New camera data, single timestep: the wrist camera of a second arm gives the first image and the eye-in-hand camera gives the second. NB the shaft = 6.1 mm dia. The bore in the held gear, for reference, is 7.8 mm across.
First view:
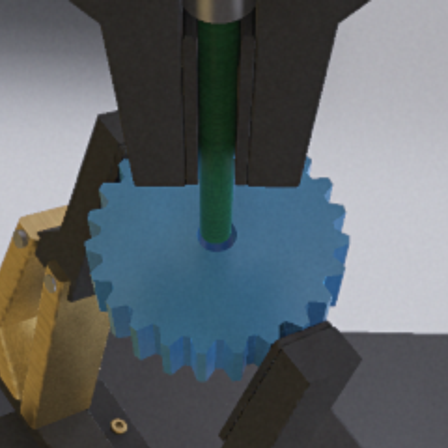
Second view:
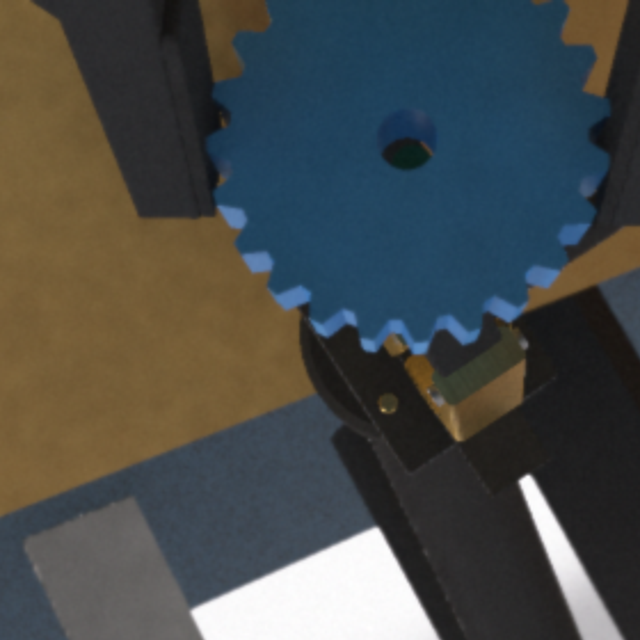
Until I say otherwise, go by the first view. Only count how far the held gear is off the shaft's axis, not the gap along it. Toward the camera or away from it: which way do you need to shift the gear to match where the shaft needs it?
Toward
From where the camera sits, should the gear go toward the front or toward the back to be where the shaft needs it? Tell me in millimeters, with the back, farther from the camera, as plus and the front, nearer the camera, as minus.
-1.2 mm
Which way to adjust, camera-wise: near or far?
Near.
